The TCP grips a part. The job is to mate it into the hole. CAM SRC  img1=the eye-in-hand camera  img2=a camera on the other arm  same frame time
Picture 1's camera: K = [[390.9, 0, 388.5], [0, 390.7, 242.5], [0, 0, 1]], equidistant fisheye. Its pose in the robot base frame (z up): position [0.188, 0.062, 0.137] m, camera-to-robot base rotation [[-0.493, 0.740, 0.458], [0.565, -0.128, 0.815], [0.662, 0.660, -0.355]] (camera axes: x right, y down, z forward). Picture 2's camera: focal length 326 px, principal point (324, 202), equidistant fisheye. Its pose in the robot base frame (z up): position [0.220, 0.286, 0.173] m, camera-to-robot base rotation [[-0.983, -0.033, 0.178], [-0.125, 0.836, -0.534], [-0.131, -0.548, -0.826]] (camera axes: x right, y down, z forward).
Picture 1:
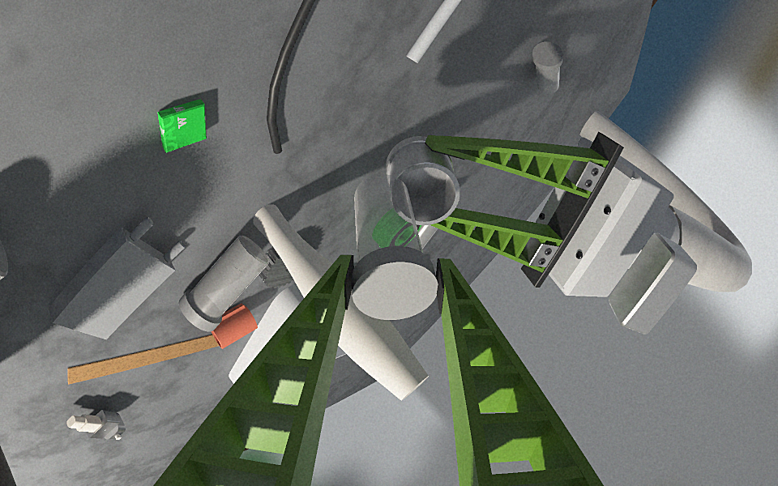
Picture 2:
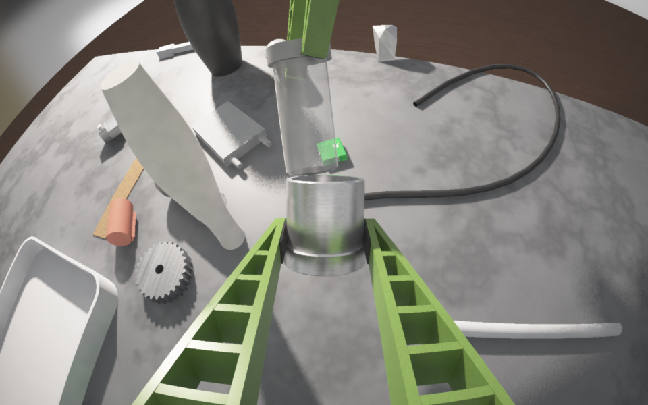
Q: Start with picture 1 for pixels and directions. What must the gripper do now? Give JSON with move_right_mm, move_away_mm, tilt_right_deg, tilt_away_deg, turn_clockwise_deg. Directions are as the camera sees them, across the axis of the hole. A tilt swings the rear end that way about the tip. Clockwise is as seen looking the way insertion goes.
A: {"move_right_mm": 19.1, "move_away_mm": 3.5, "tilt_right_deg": -3, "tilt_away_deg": -9, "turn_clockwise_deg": 0}
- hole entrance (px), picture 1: (425, 195)
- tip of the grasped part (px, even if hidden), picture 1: (381, 196)
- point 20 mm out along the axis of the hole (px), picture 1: (431, 217)
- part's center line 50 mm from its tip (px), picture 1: (393, 281)
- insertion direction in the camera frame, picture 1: [-0.03, -0.54, 0.84]
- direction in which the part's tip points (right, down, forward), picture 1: [-0.10, -0.65, 0.75]
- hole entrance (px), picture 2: (325, 178)
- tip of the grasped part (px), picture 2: (312, 170)
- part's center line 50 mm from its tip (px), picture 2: (299, 58)
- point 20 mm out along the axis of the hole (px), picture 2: (325, 126)
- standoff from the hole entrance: 1.8 mm
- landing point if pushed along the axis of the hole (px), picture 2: (312, 174)
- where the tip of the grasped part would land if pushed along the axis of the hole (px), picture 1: (381, 194)
